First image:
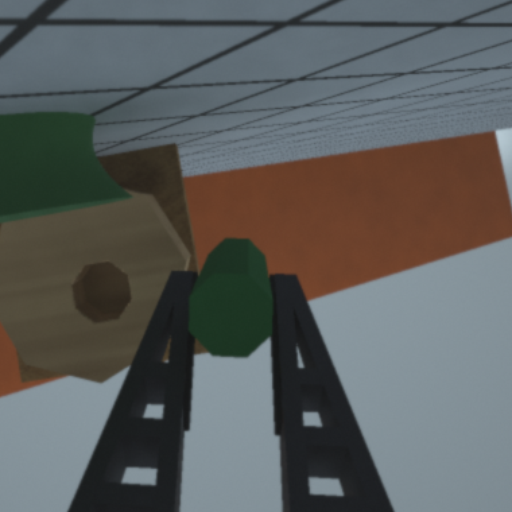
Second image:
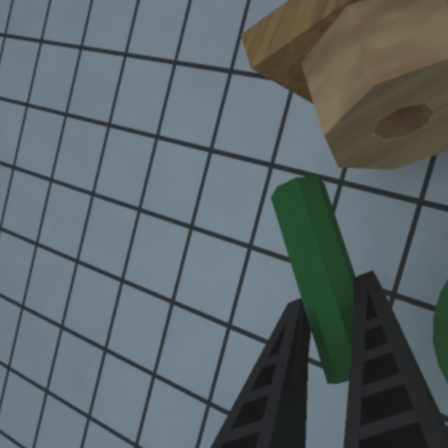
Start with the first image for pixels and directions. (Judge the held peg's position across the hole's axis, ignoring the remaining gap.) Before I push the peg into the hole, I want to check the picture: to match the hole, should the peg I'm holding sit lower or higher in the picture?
lower
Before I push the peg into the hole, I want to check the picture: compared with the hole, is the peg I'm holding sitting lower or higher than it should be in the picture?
higher
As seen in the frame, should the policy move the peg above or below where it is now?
Below
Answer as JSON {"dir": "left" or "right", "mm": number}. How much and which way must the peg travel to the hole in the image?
{"dir": "left", "mm": 35.8}
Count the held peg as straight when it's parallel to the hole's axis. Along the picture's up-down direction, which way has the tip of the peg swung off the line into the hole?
Upward
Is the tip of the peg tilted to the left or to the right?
The tip is tilted to the right.
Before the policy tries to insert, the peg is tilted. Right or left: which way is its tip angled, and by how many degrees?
Right, 2 degrees
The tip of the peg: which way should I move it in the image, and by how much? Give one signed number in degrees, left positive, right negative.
2°
